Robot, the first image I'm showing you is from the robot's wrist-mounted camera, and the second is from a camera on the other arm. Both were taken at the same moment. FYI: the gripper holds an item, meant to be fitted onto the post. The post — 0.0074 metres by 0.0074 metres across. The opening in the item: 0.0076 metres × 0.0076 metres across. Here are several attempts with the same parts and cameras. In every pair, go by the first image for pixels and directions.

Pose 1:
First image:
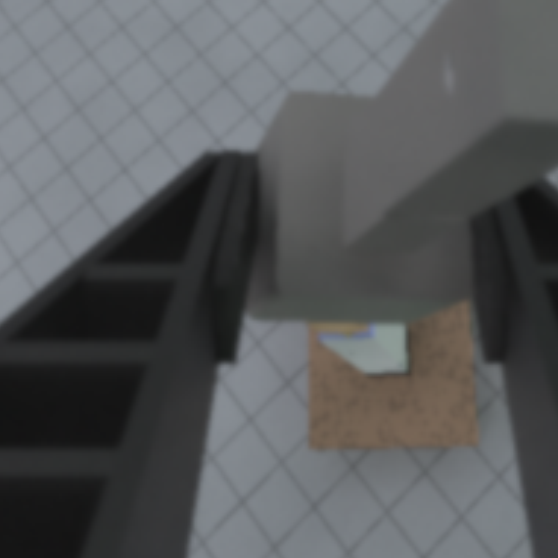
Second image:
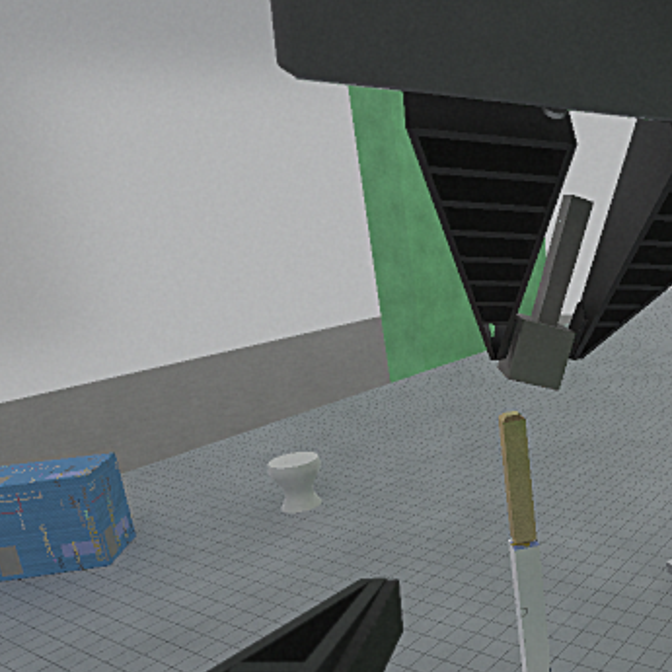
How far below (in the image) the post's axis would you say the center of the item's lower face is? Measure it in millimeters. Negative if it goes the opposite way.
0
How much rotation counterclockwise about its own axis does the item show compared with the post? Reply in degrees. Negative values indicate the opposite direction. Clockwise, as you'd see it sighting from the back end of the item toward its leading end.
-1.1
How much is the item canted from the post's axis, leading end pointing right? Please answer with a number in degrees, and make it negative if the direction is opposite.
-20.9
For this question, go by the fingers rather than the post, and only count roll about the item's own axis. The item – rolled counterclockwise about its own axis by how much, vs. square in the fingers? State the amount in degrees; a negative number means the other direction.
-0.1
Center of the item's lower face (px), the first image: (332, 232)
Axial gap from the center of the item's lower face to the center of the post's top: 10 mm

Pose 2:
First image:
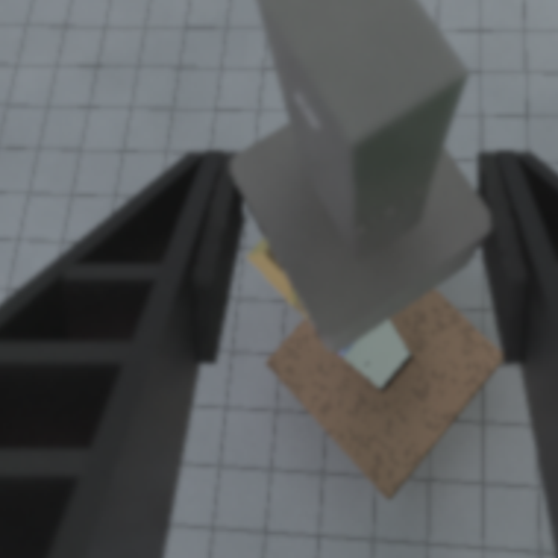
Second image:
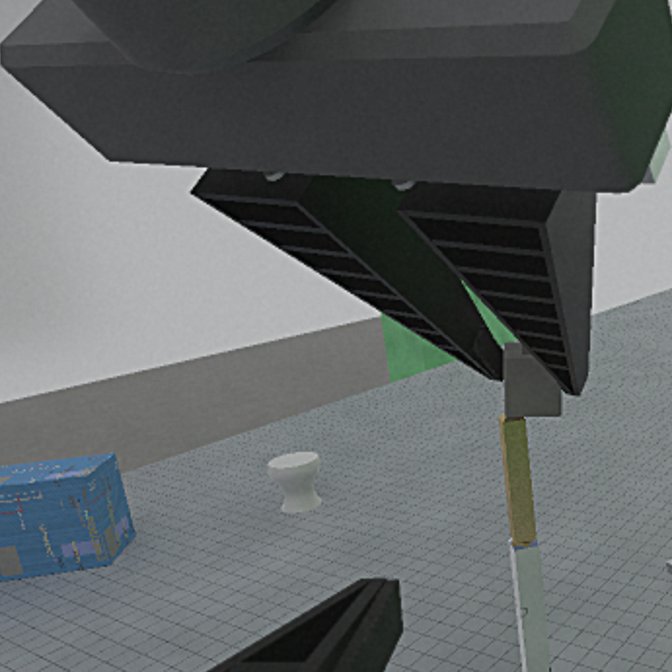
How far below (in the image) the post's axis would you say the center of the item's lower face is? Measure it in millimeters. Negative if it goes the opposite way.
-1
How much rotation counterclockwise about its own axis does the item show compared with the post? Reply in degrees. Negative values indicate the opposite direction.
-14.1
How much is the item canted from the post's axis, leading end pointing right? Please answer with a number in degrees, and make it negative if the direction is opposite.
-6.1
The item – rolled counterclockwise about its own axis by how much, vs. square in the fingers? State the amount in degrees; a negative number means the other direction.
32.0
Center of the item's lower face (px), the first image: (359, 232)
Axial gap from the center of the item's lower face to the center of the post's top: 2 mm

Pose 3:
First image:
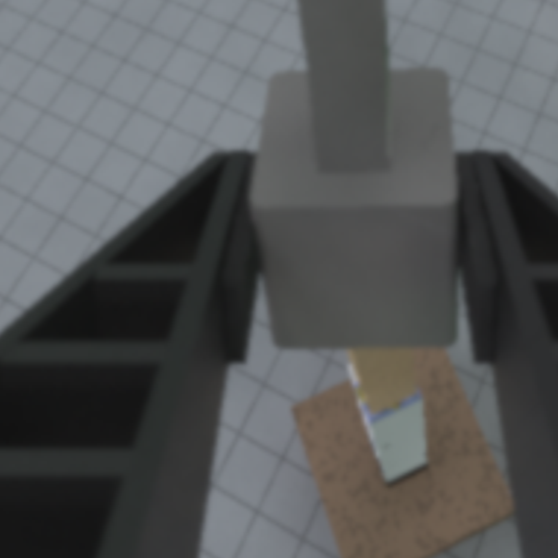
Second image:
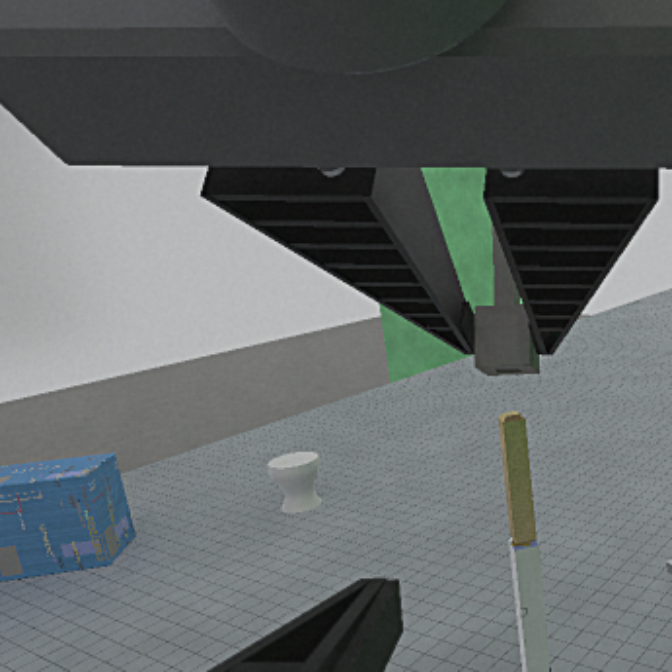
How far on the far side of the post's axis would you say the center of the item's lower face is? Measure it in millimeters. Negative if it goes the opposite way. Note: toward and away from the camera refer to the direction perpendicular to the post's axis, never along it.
-2
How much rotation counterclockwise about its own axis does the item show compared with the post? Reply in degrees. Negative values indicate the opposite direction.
-23.0
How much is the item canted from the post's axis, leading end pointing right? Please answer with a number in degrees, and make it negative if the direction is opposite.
-4.6
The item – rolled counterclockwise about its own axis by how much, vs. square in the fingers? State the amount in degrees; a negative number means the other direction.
-1.6
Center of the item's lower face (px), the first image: (366, 272)
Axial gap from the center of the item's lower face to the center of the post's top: 14 mm
